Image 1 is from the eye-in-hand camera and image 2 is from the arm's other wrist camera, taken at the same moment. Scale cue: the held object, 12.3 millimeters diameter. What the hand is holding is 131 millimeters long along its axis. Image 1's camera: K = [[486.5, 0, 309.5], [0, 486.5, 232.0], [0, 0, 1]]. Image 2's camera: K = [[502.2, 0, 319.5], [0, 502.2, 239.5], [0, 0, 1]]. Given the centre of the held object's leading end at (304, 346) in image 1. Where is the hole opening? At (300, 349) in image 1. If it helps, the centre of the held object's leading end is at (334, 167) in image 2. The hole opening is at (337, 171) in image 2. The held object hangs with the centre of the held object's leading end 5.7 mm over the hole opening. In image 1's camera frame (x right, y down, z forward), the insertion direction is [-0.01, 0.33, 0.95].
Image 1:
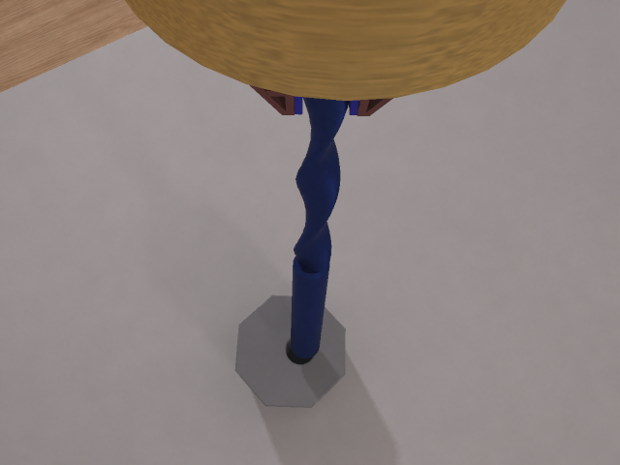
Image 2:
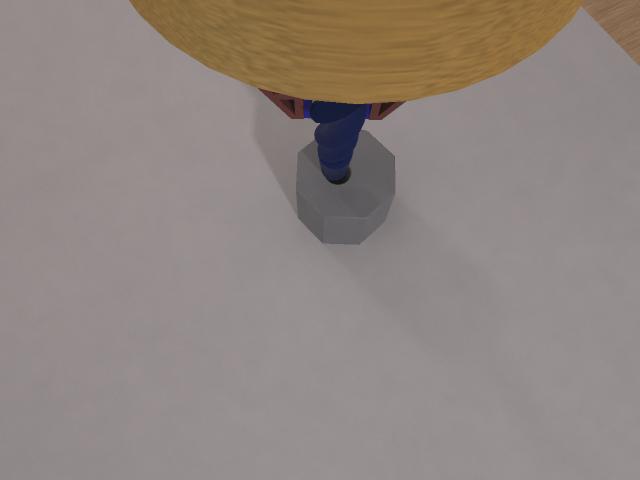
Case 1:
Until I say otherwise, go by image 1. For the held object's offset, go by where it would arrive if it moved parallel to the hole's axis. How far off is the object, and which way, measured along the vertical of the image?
1 mm toward the top

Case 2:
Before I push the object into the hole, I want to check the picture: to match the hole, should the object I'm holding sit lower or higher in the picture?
lower

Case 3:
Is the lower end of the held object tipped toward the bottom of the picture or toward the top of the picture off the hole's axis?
Down

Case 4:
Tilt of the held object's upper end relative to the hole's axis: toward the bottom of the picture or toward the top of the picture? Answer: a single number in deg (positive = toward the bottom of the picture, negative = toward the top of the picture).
-22
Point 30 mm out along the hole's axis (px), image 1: (299, 341)
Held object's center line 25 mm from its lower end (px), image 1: (307, 315)
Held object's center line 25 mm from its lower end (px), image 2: (334, 161)
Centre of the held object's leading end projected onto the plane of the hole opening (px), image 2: (333, 173)
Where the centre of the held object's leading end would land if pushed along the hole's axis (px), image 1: (304, 347)
